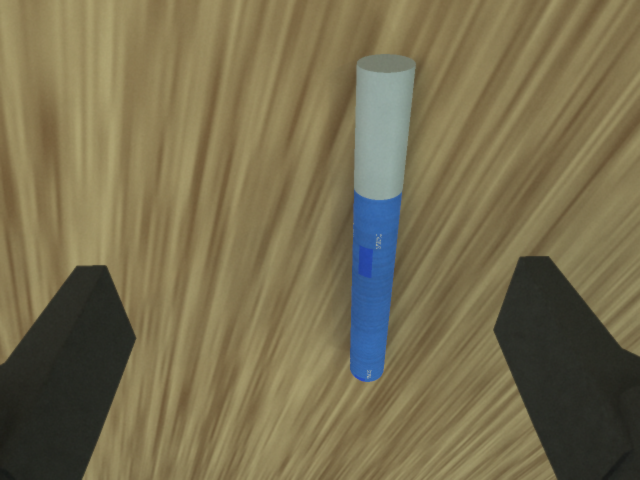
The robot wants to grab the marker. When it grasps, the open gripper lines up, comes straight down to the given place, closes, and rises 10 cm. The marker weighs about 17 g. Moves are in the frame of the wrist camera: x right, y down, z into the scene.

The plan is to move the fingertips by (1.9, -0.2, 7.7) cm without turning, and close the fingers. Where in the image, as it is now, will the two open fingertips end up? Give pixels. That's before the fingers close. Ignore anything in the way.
(271, 267) and (469, 263)

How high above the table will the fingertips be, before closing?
1.6 cm

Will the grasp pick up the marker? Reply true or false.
false

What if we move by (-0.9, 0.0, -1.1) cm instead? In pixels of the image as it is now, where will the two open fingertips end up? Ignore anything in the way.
(35, 315) and (474, 305)

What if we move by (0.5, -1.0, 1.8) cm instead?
(179, 247) and (492, 240)

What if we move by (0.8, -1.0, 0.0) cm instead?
(167, 253) and (549, 245)

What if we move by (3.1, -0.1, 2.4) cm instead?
(299, 287) and (594, 280)
